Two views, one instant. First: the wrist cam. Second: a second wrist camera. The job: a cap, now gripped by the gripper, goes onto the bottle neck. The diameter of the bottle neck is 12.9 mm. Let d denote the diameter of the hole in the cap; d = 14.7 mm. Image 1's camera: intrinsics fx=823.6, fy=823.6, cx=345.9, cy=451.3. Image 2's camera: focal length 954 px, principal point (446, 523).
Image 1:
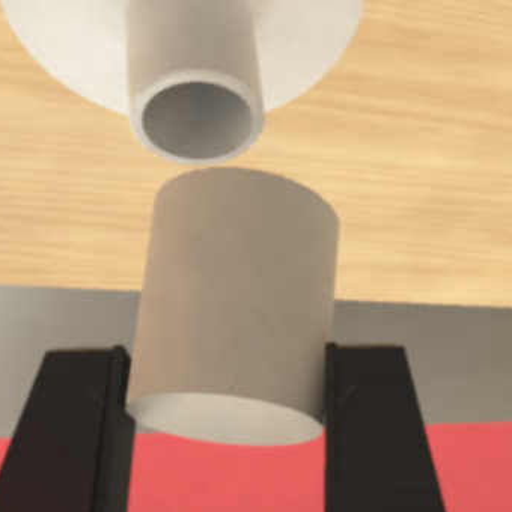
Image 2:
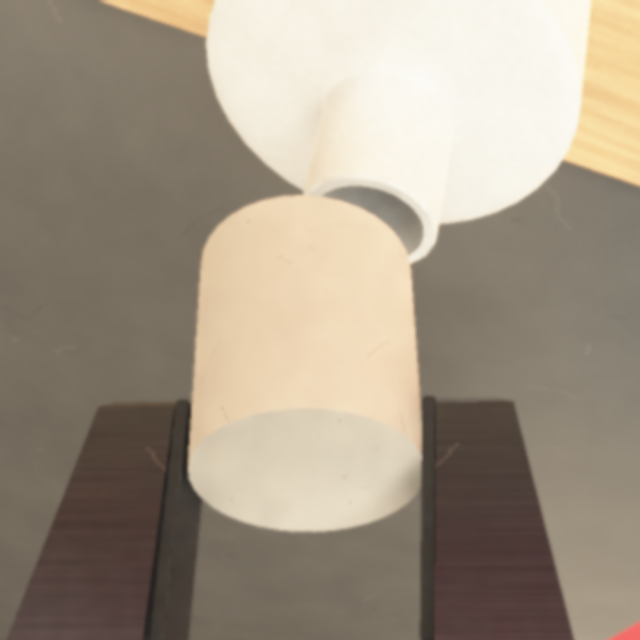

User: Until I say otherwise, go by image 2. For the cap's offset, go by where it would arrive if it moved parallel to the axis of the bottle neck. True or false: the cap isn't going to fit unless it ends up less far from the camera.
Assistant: False

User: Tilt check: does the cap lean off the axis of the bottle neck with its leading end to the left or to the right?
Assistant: Left

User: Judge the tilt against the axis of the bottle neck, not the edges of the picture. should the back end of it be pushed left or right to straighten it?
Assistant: left

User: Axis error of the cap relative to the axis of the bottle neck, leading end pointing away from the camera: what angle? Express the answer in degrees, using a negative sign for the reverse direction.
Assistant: 9

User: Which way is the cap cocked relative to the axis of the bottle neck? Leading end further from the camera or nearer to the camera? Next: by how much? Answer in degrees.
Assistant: Further, 9 deg
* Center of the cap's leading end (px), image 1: (248, 216)
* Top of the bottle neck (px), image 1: (198, 122)
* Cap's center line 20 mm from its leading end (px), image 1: (226, 415)
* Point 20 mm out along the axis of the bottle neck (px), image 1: (213, 306)
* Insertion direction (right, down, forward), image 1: [-0.13, -0.94, 0.32]
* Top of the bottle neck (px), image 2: (368, 225)
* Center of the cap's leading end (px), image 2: (307, 273)
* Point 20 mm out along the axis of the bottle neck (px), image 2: (331, 412)
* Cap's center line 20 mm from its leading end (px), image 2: (308, 468)
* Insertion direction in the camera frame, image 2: [0.13, -0.92, 0.38]
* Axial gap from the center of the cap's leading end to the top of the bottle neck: 8.6 mm
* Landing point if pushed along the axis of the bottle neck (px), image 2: (325, 195)
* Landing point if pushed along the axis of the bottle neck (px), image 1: (240, 144)
